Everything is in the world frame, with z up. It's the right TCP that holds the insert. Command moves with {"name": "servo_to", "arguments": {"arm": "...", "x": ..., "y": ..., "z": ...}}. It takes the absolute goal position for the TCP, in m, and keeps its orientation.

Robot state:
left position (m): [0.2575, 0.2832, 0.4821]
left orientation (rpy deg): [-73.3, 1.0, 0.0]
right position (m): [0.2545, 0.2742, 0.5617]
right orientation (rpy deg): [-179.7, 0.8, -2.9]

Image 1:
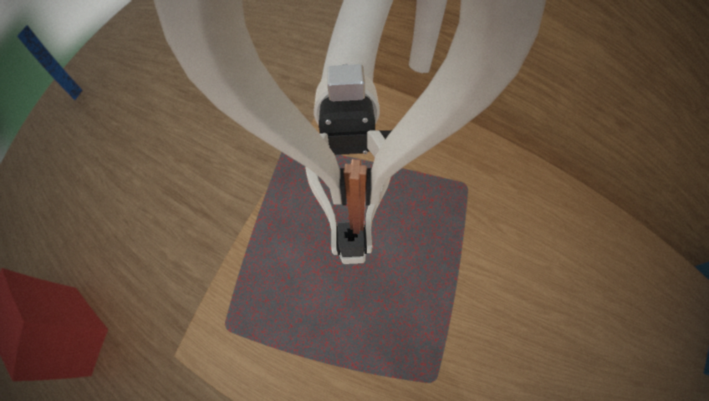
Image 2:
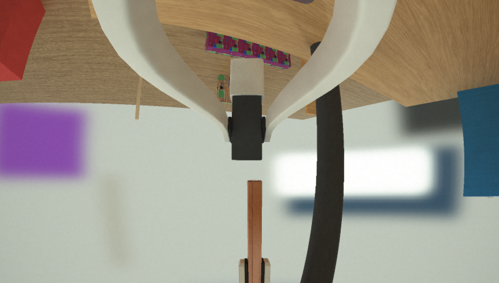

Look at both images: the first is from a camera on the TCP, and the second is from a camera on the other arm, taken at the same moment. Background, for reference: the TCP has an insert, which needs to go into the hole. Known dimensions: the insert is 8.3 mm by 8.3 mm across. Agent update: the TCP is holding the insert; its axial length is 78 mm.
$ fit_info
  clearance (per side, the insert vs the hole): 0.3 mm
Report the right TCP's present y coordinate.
0.2742 m
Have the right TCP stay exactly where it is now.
{"name": "servo_to", "arguments": {"arm": "right", "x": 0.2545, "y": 0.2742, "z": 0.5617}}
